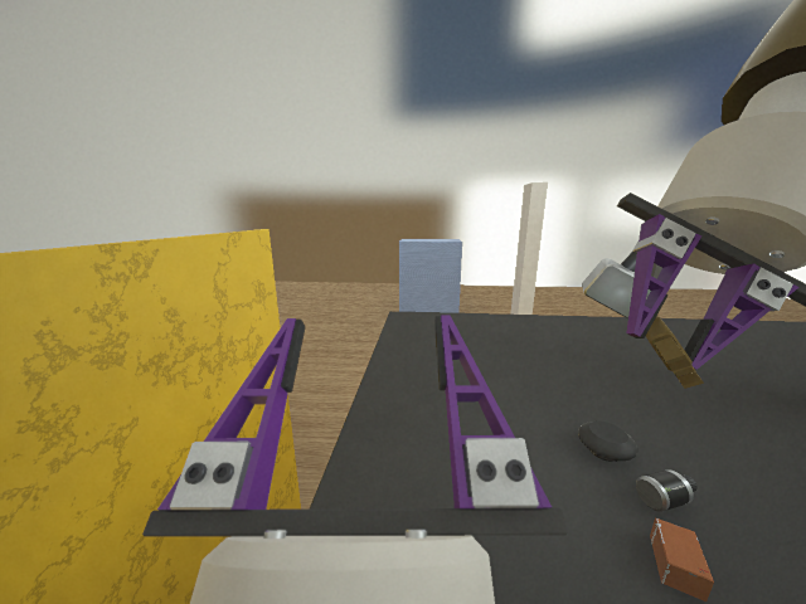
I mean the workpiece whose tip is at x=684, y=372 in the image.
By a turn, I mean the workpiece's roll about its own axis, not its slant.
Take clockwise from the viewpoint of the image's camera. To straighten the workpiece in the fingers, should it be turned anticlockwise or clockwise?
anticlockwise

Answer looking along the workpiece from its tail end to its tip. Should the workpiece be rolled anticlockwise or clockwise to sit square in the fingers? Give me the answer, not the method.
clockwise

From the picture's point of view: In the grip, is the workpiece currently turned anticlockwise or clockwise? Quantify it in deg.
24 deg clockwise
